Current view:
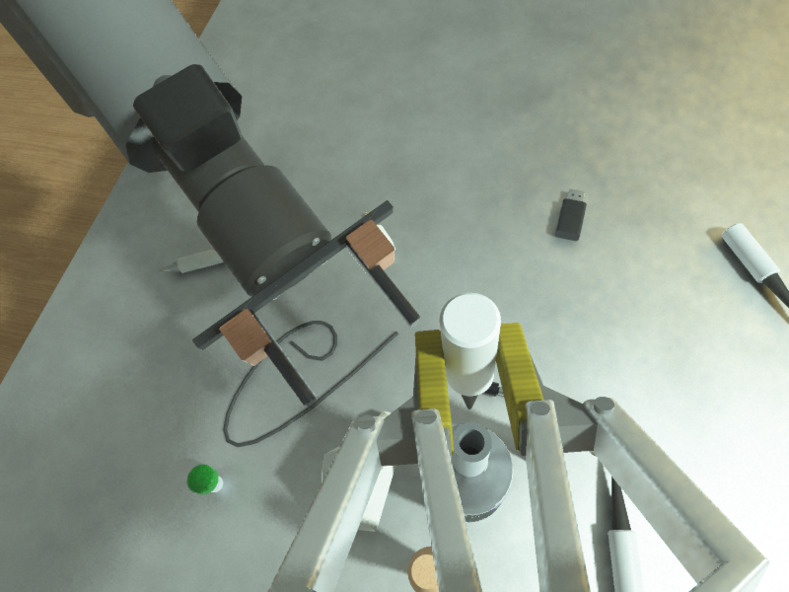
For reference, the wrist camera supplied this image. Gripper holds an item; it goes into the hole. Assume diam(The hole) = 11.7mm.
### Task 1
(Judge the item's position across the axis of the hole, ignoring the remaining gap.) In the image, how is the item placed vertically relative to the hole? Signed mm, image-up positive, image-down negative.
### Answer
+4.9 mm

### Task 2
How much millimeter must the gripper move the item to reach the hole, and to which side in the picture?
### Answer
1.7 mm to the right

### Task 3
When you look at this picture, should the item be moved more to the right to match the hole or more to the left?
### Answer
right

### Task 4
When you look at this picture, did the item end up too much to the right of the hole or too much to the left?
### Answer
left
